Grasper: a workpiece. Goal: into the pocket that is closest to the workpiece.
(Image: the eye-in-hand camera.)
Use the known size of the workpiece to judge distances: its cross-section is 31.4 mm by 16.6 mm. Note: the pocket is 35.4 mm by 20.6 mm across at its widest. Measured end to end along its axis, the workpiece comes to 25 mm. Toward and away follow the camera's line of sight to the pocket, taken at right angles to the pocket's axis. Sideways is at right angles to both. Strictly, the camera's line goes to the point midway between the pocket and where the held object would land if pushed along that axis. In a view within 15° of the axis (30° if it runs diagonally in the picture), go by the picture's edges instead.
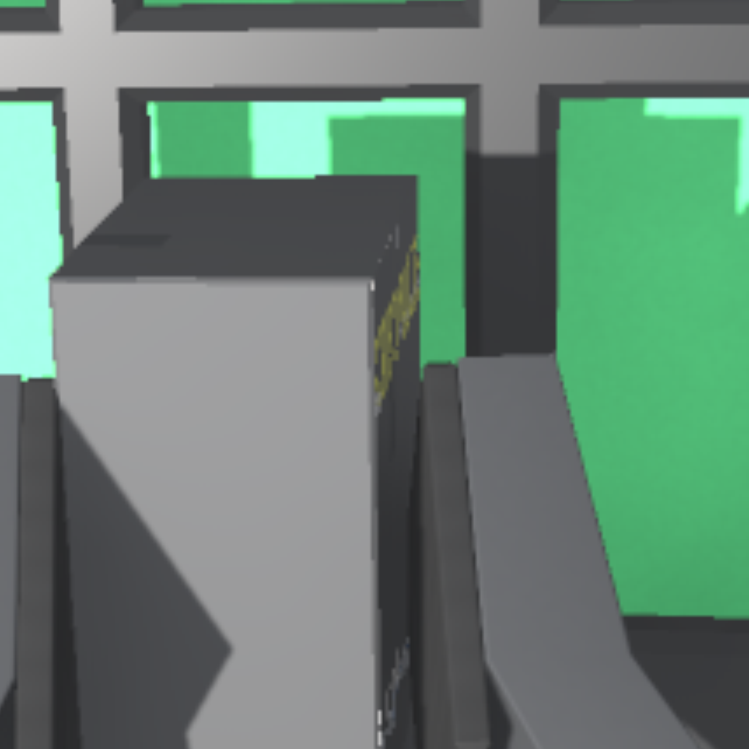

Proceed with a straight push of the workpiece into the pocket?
Yes. It's lined up and straight, so push it straight in.
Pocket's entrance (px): (304, 375)
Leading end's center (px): (288, 422)
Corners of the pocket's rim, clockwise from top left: (136, 105), (462, 103), (464, 631), (162, 620)
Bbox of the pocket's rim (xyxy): [136, 103, 464, 631]
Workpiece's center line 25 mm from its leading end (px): (219, 570)
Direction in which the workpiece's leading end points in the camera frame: [0.17, -0.33, 0.93]
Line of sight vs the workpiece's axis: 20°
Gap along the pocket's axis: 6.8 mm
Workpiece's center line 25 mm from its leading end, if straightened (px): (219, 570)
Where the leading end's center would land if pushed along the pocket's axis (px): (304, 390)
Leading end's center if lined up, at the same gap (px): (289, 406)
